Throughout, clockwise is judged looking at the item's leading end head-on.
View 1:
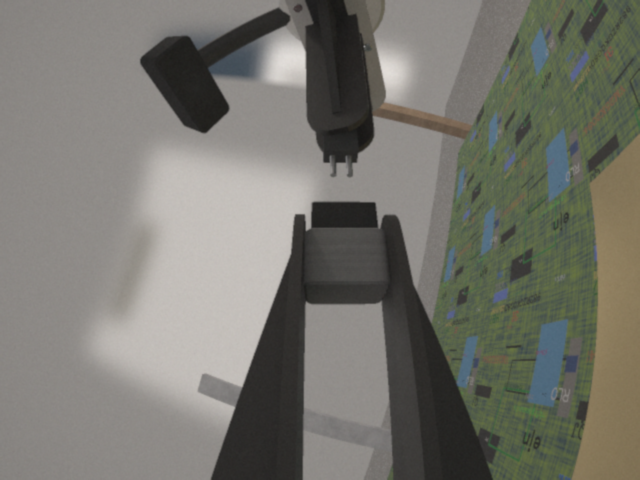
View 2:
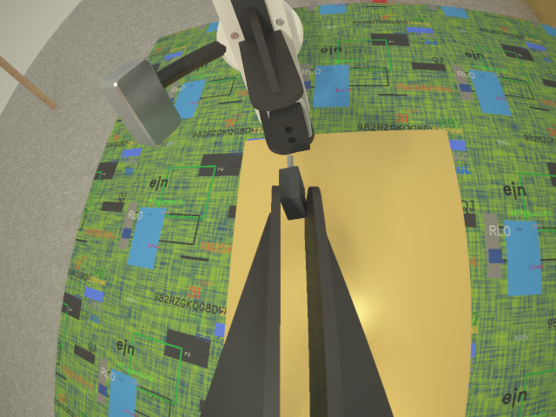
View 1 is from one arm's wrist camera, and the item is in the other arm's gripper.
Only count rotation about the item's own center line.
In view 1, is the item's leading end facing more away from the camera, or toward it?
toward
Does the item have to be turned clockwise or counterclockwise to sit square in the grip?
counterclockwise
